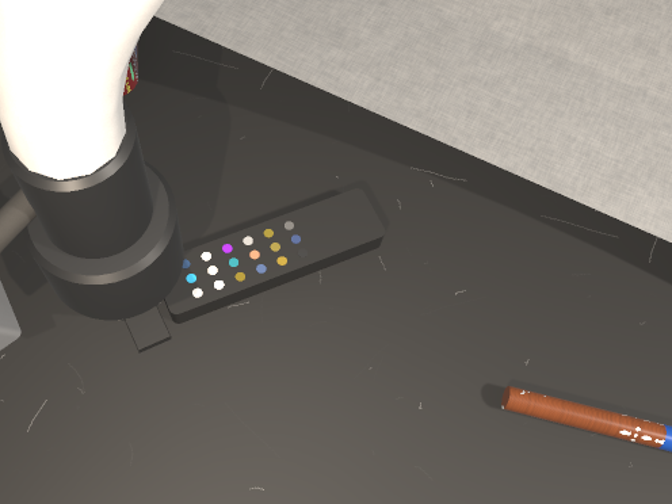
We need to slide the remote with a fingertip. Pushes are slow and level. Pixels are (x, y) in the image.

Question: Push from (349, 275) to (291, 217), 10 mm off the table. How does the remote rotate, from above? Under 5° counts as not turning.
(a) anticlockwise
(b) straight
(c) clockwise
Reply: a
